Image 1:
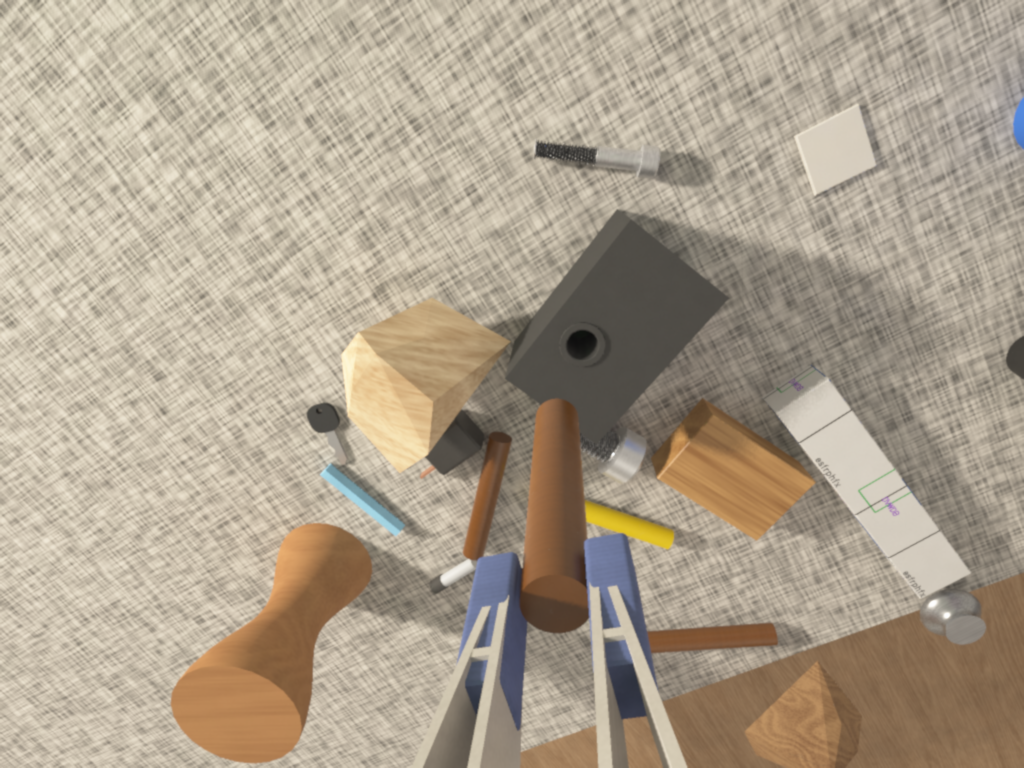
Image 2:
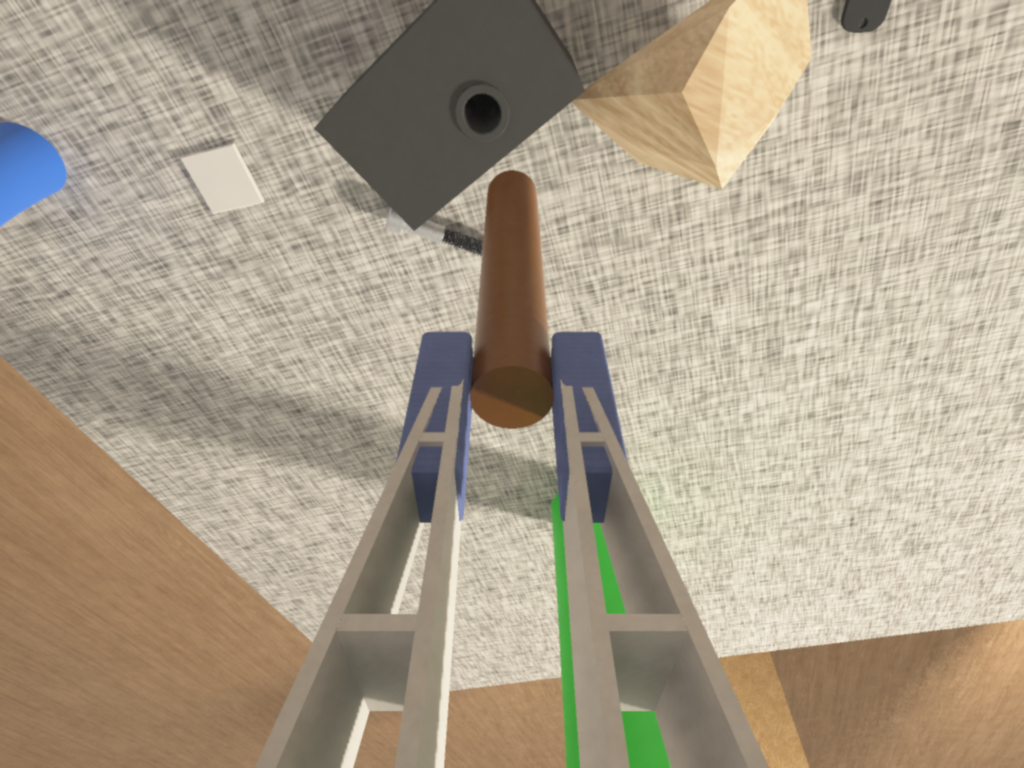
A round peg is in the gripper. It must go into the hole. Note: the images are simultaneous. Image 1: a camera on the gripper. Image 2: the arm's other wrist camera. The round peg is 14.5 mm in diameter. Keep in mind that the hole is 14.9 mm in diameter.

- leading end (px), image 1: (557, 418)
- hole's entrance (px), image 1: (582, 345)
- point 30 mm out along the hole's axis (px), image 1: (585, 366)
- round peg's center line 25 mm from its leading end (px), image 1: (556, 452)
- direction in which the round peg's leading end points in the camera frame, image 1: [0.08, -0.36, 0.93]
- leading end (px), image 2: (511, 194)
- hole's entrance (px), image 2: (482, 114)
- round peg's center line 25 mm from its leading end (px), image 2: (511, 232)
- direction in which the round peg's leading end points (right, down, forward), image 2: [0.00, -0.64, 0.76]
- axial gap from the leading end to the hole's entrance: 79.2 mm
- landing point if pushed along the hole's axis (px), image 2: (511, 116)
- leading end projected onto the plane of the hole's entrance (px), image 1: (557, 349)
